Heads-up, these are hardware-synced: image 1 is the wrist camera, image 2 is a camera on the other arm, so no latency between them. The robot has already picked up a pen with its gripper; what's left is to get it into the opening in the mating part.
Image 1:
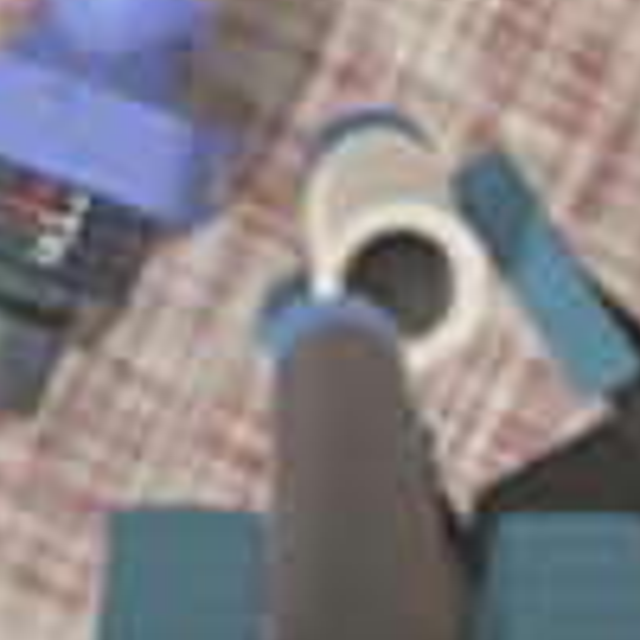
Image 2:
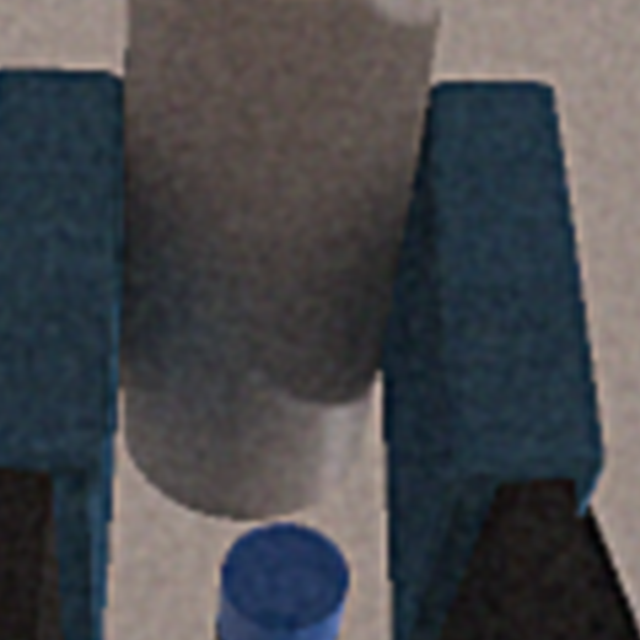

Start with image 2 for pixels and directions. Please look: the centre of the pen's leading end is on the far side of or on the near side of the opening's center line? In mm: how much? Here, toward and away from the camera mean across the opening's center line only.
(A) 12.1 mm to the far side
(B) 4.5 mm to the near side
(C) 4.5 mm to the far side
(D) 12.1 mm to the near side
C
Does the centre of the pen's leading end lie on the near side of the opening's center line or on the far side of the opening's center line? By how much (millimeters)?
4.5 mm to the far side
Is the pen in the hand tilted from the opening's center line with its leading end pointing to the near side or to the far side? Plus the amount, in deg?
0°
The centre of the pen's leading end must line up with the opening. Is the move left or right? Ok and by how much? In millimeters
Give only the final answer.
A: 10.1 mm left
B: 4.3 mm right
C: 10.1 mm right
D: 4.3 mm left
D
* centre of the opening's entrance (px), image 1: (401, 286)
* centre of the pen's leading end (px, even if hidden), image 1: (338, 355)
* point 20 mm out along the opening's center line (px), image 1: (414, 341)
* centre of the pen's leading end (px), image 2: (286, 569)
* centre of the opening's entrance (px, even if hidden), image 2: (243, 418)
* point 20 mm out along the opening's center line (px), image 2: (228, 566)
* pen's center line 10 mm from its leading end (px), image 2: (277, 626)
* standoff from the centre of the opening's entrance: 27.5 mm
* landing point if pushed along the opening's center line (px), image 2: (317, 370)
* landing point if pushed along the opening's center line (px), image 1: (331, 278)
